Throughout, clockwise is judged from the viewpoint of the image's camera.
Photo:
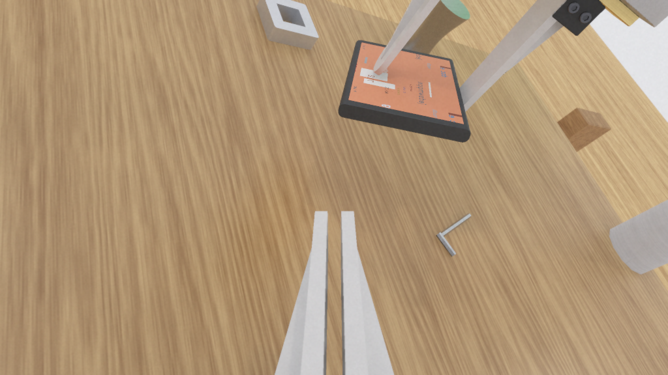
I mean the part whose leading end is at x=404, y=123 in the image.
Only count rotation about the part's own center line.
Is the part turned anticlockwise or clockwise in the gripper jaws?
Anticlockwise
